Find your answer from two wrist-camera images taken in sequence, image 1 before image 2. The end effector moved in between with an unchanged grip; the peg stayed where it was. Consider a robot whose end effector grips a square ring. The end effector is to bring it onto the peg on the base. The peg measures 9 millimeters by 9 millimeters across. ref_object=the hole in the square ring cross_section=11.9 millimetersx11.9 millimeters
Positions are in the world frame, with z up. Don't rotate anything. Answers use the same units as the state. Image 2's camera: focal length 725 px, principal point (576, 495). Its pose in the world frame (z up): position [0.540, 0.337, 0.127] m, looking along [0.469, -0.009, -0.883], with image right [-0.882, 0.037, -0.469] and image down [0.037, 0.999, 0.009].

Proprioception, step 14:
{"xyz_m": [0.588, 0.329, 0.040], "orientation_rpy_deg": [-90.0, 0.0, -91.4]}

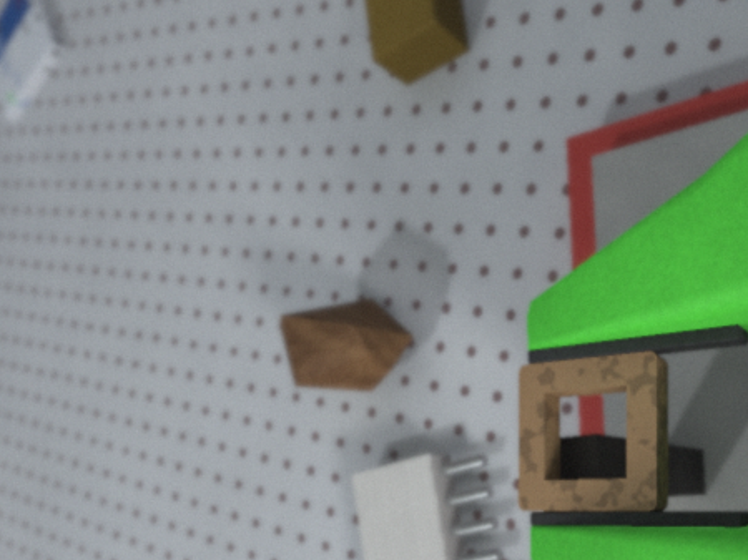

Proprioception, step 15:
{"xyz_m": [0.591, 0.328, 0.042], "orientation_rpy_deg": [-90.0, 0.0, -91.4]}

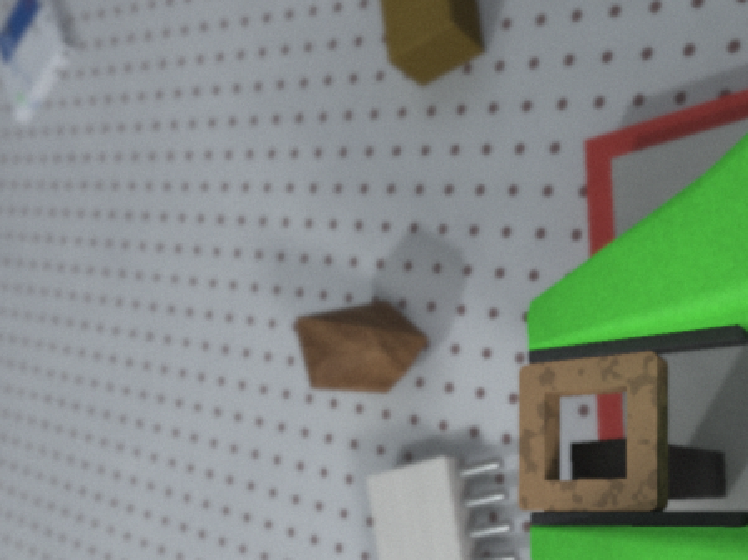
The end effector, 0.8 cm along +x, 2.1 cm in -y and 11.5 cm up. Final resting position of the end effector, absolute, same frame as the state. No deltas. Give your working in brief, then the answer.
Now at [0.591, 0.328, 0.042]
Move by [0.008, -0.021, 0.115]
x: 0.591 + 0.008 = 0.599
y: 0.328 - 0.021 = 0.307
z: 0.042 + 0.115 = 0.157
Final answer: [0.599, 0.307, 0.157]
